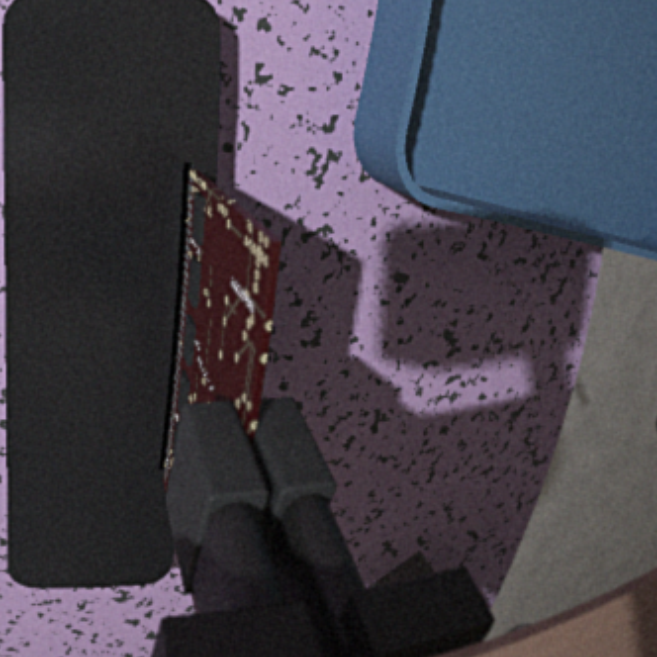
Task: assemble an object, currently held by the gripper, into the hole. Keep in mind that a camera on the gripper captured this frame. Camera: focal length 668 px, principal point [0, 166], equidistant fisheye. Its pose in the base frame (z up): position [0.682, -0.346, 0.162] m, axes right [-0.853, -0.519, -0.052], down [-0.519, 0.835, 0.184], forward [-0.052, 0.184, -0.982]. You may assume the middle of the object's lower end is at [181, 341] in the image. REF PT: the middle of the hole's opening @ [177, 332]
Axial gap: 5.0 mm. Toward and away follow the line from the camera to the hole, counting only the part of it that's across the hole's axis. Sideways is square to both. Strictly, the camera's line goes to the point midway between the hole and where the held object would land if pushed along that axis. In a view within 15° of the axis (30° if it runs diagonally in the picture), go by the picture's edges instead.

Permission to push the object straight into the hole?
Yes. It's lined up and straight, so slide it straight in.

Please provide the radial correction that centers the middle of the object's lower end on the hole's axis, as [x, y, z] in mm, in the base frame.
[0.1, -0.1, 0.0]

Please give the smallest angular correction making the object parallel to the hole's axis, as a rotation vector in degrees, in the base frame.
[0, 0, 0]

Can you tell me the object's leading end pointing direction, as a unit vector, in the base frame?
[-0.01, 0.00, -1.00]

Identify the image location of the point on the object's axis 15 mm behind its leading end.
[194, 370]

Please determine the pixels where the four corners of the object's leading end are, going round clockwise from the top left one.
[189, 177], [196, 177], [169, 475], [163, 475]

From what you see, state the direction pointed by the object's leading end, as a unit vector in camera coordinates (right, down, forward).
[0.06, -0.18, 0.98]

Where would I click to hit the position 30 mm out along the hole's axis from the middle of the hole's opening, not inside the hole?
[205, 392]

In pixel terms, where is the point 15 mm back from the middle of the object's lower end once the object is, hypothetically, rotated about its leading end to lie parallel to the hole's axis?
[194, 370]

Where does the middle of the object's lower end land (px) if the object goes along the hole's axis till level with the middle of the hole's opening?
[177, 333]

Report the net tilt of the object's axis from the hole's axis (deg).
0
